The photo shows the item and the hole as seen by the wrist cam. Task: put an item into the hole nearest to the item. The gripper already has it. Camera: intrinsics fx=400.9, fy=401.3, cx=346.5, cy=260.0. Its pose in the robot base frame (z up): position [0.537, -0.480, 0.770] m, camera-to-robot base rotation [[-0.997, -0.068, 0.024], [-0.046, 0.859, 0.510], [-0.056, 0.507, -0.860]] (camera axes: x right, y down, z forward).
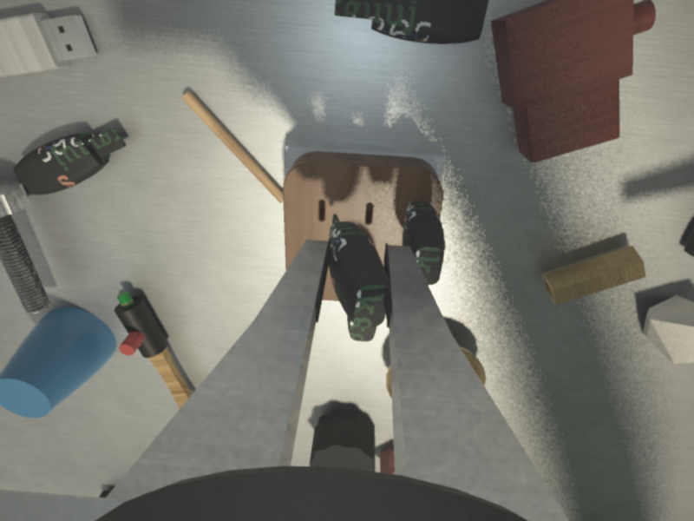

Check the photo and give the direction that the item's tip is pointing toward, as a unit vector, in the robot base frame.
[0.27, 0.00, -0.96]
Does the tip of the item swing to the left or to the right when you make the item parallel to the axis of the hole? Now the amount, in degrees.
15.6° right
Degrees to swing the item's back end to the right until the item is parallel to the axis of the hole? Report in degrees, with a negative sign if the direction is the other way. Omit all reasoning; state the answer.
-15.6
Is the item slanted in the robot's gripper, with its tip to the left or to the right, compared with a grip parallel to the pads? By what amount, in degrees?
15.9° left
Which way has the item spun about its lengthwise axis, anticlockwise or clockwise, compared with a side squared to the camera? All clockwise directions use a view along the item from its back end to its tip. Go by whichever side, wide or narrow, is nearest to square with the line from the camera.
clockwise
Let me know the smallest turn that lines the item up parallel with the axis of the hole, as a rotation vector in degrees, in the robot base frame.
[0, 16, 0]
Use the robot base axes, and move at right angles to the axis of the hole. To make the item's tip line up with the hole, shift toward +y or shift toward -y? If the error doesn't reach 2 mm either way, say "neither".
neither
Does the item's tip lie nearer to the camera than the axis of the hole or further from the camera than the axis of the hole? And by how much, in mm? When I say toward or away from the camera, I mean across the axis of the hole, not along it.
1.8 mm nearer
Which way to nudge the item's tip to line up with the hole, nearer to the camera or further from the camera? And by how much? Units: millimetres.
1.8 mm further
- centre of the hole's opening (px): (321, 210)
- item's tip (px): (334, 223)
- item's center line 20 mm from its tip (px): (347, 253)
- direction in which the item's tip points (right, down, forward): [-0.22, -0.51, 0.83]
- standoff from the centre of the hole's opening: 11.4 mm
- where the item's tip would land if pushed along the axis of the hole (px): (336, 209)
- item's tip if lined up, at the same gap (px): (318, 224)
